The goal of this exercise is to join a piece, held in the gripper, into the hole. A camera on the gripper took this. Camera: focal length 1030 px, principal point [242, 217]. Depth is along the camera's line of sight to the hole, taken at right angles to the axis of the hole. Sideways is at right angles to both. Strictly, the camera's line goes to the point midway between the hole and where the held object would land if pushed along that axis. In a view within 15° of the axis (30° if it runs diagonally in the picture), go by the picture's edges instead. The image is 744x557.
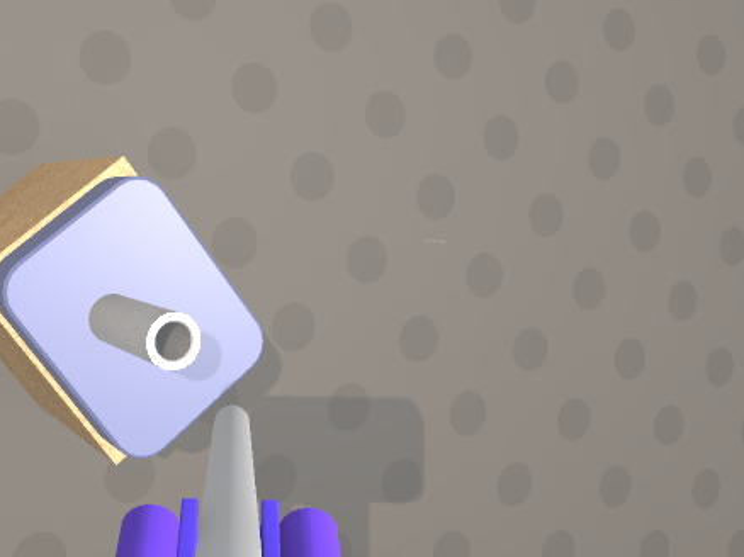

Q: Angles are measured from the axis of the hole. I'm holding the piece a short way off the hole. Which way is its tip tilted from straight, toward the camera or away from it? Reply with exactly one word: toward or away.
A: away
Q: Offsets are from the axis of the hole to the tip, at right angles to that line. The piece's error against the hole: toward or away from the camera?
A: Away
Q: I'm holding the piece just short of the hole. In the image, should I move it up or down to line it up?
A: up
